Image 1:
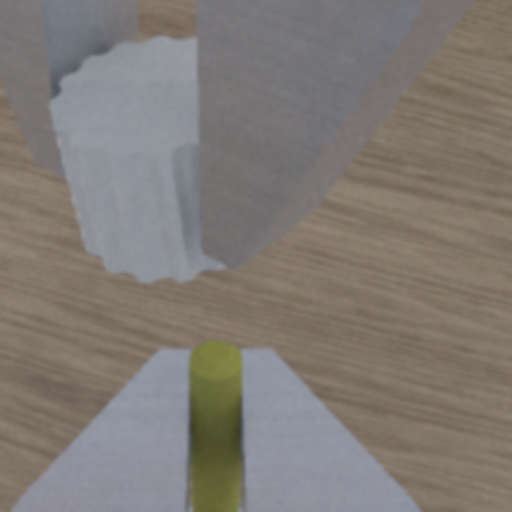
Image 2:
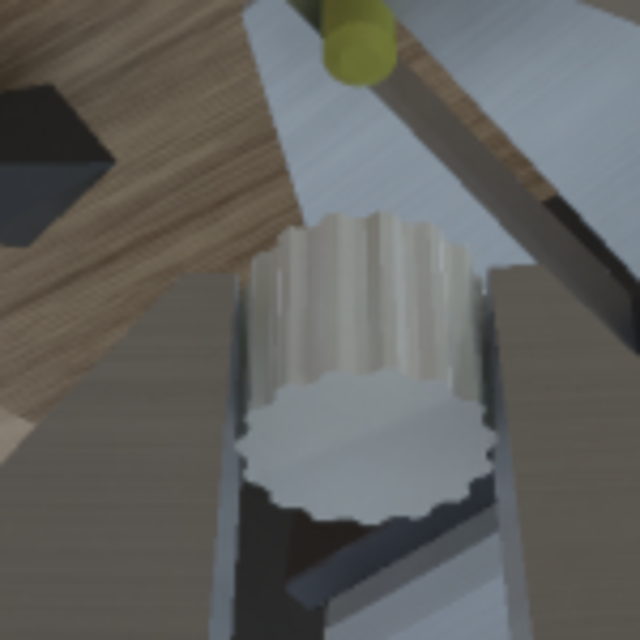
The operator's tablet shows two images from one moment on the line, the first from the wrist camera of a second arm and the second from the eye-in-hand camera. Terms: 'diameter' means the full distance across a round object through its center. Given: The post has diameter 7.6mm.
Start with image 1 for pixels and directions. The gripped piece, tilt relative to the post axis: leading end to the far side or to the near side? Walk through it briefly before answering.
If it were straight, the gripped piece would be seen about 54° from end-on
It's seen about 48° from end-on
Its rear end leans 54 - 48 = 6° to the near side, so its leading end points to the far side
Answer: far side
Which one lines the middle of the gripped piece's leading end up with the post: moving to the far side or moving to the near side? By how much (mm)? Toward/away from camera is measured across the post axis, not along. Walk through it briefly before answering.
Image 1: leading end at [172, 214], post at [215, 351]
Image 2: leading end at [363, 295], post at [359, 63]
Let g be the gap along the axis, d the offset away from image 1's camera, and s the offset to the right in image 1
s ≈ -5.1 mm
In image 1 it looks 15.5 mm out along the axis: 0.71 g + 0.7 d + 0.02 s = 15.5
In image 2 it looks 20.6 mm out along the axis: 0.52 g - 0.64 d - 0.57 s = 20.6
Solving: g = 27.3 mm, d = -5.4 mm
Answer: 5.4 mm to the far side
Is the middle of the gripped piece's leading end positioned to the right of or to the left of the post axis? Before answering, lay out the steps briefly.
Leading end at [172, 214], post at [215, 351]
Gap along the axis ≈ 27.2 mm
Pushed straight on, it lands at [178, 380]
Its miss has a component of 37.9 px left
Scale that way ≈ 7.42 px/mm
Offset = 37.9 / 7.42 = 5.1 mm
Answer: left
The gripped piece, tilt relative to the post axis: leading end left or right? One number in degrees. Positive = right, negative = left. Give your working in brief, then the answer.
Leading end at [172, 214]
10 mm back along its center line: [160, 146]
If it were straight, that would be at [170, 140]
The difference has a component of 9.2 px left
At about 9.22 px/mm, that's 9.2 / 9.22 = 1.0 mm
Its rear end leans asin(1.0 / 10) = 6° that way, so its leading end points right
Answer: 6
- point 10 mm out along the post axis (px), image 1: [215, 296]
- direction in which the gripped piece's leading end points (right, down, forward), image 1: [0.10, 0.75, 0.65]
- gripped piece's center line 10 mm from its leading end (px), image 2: [365, 382]
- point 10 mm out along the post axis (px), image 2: [361, 118]
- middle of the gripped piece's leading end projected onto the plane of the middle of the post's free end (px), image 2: [359, 126]
